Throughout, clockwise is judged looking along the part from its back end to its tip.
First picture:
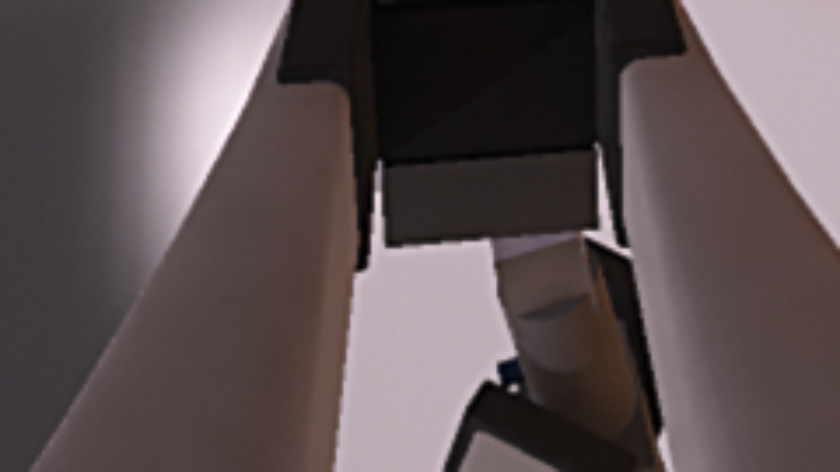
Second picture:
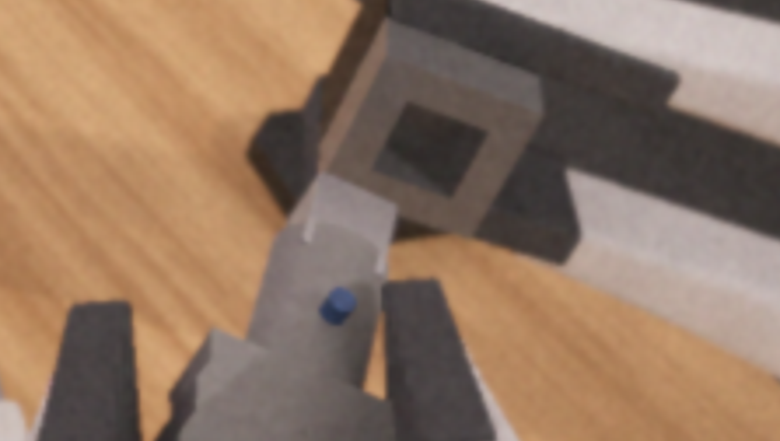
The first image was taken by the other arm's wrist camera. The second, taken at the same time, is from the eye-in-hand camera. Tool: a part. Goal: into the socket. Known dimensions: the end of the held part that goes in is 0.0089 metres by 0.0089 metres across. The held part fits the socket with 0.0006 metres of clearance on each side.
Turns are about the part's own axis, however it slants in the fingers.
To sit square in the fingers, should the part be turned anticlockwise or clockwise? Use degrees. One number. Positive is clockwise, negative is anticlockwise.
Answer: -25

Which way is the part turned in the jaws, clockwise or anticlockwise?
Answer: Clockwise
